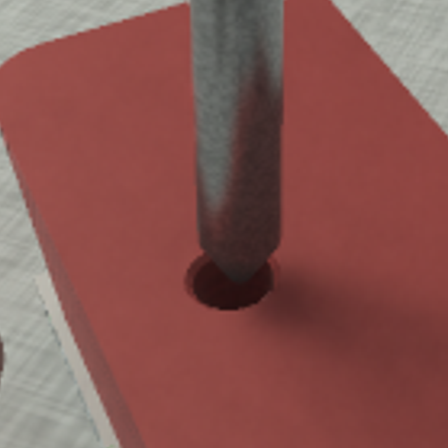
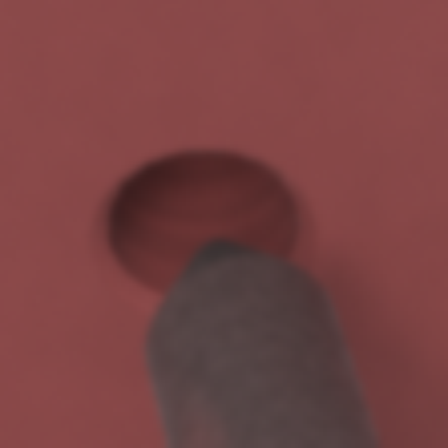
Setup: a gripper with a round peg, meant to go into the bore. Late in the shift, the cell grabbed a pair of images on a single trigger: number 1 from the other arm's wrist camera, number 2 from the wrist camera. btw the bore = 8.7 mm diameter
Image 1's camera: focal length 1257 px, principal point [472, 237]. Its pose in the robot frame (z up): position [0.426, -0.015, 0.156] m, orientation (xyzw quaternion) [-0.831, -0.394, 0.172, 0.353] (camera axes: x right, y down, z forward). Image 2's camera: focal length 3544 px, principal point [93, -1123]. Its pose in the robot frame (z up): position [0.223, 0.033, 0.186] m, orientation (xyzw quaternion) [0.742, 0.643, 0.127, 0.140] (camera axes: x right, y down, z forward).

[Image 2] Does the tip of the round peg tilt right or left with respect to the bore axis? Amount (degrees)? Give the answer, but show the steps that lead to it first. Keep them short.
Tip at [216, 258]
10 mm back along its center line: [265, 419]
If it were straight, that would be at [226, 433]
The difference has a component of 39.4 px right
At about 23.95 px/mm, that's 39.4 / 23.95 = 1.6 mm
Its rear end leans asin(1.6 / 10) = 9° that way, so its tip points left
=> 9° left

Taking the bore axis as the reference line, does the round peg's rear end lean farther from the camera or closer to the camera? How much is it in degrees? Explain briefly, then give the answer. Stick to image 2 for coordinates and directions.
If it were straight, the round peg would be seen about 43° from end-on
It's seen about 41° from end-on
Its rear end leans 43 - 41 = 2° closer to the camera, so its tip points farther from the camera
=> 2° closer

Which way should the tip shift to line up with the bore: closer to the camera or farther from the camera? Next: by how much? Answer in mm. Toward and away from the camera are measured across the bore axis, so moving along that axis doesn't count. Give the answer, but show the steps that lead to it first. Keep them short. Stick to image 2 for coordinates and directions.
Image 2: tip at [216, 258], bore at [203, 238]
Image 1: tip at [240, 276], bore at [232, 276]
Let g be the gap along the axis, d the offset away from image 2's camera, and s the offset to the right in image 2
s ≈ 0.5 mm
In image 2 it looks 0.8 mm out along the axis: 0.68 g + 0.73 d = 0.8
In image 1 it looks -0.2 mm out along the axis: 0.72 g - 0.66 d + 0.22 s = -0.2
Solving: g = 0.3 mm, d = 0.8 mm
=> 0.8 mm closer
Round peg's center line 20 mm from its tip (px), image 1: [238, 113]
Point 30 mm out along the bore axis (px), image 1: [185, 41]
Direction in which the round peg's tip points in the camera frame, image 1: [-0.10, 0.81, 0.58]
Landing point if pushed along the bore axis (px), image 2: [216, 252]
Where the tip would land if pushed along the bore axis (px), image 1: [240, 278]
